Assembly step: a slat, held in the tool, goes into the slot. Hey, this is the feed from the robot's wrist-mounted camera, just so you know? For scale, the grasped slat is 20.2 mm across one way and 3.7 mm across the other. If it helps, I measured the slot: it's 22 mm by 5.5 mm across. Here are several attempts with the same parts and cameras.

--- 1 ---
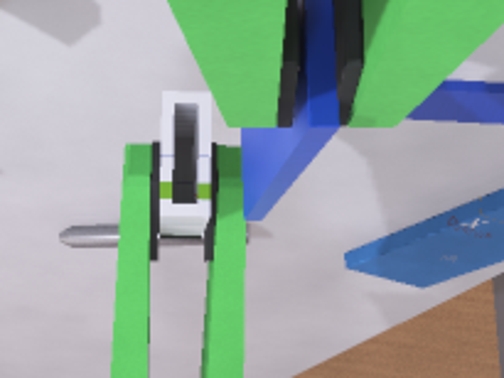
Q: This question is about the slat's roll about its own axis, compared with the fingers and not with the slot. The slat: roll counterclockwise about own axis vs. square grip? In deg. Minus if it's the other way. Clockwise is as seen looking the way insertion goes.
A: 2

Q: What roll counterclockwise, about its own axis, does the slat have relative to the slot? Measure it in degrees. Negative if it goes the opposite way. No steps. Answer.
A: 2

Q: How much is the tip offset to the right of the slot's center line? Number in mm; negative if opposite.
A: 13.7

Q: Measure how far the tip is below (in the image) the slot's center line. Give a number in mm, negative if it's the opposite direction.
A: 4.8
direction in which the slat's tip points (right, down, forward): [-0.09, 0.20, 0.98]

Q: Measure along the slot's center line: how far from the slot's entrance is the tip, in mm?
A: Hard to tell from nearly end-on: probably 0 to 22 mm. A side view would settle it.

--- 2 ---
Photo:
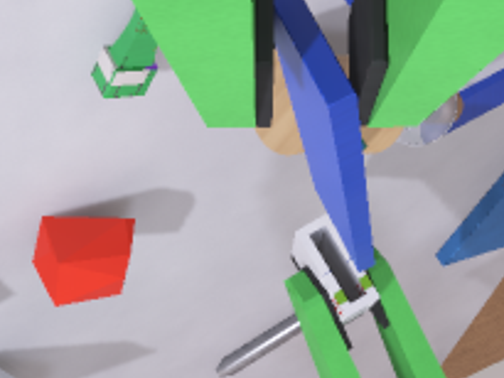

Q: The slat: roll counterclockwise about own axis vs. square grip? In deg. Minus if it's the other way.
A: 25

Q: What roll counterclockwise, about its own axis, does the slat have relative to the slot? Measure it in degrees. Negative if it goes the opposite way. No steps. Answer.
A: -5

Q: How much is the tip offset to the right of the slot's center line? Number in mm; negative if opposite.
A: -3.7

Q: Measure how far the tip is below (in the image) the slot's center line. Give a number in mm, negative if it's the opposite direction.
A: 2.1
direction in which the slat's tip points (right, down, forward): [0.13, 0.33, 0.93]

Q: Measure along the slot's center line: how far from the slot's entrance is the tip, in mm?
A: Hard to tell from nearly end-on: probably 64 to 94 mm. A side view would settle it.

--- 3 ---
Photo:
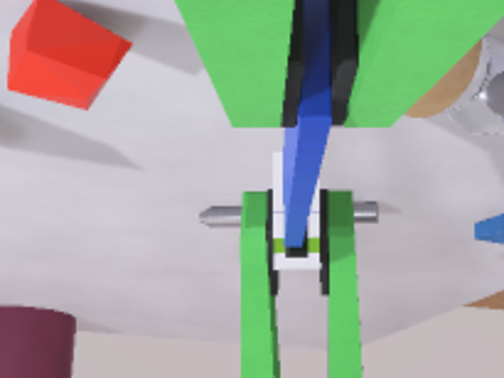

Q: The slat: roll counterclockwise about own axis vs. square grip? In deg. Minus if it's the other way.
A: 0

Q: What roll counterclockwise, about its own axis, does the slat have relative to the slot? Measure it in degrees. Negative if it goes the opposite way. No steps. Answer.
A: 0

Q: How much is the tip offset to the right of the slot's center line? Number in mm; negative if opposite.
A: -0.4

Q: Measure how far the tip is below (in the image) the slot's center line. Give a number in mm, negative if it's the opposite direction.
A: -1.8
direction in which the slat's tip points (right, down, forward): [0.01, 0.26, 0.96]

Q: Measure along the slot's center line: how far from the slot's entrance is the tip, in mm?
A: Hard to tell from nearly end-on: probably 17 to 42 mm. A side view would settle it.

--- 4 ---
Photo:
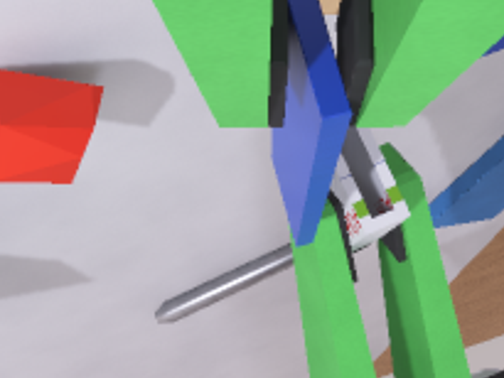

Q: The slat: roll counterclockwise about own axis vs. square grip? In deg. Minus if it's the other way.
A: 14

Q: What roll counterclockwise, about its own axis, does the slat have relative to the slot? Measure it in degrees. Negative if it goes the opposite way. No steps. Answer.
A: -9

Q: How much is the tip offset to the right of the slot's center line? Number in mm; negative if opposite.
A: -15.3

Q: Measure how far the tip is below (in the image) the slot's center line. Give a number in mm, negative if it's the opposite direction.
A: 7.4
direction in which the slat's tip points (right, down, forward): [0.01, 0.26, 0.96]
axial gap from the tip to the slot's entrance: 1.3 mm

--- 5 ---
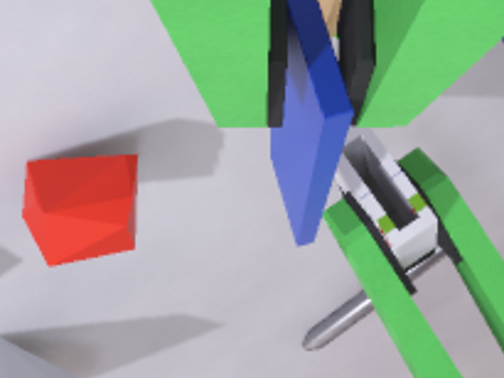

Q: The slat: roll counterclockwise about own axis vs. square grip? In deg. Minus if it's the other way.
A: 16

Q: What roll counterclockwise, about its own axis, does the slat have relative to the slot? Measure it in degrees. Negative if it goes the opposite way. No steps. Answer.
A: -17

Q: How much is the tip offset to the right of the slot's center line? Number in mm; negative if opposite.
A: -18.2

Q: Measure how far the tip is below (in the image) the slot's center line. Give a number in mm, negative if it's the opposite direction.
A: 4.1
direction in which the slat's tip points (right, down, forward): [0.01, 0.26, 0.96]

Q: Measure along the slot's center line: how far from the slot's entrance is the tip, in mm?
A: Hard to tell from nearly end-on: probably 0 to 23 mm. A side view would settle it.

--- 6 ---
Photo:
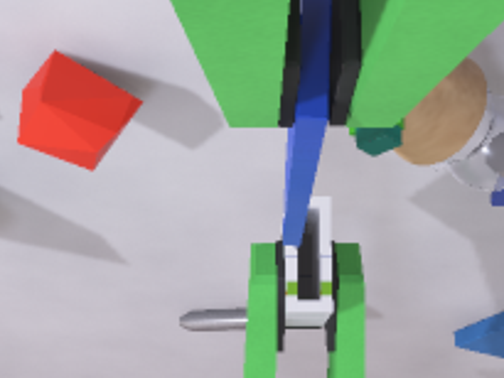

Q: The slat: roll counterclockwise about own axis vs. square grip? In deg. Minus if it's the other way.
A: -3

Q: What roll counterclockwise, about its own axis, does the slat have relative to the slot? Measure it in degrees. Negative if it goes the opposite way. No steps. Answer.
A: -3

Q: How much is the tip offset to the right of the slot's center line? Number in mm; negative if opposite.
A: -4.4

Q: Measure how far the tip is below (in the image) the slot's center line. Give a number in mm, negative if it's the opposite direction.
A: -7.4
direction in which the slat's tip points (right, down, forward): [0.01, 0.26, 0.96]

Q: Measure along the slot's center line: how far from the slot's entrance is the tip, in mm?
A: Hard to tell from nearly end-on: probably 22 to 47 mm. A side view would settle it.

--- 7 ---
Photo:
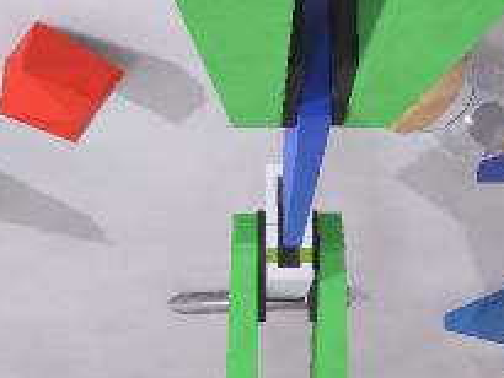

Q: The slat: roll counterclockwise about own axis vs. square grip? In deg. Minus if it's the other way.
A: 0

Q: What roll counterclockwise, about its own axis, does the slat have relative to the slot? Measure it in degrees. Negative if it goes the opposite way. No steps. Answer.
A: 0

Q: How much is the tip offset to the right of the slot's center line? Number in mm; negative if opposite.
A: 0.0

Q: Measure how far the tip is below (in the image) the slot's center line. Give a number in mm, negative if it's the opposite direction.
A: 0.0
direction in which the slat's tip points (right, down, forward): [0.01, 0.26, 0.96]

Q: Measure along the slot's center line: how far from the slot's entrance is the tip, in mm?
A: Hard to tell from nearly end-on: probably 19 to 44 mm. A side view would settle it.
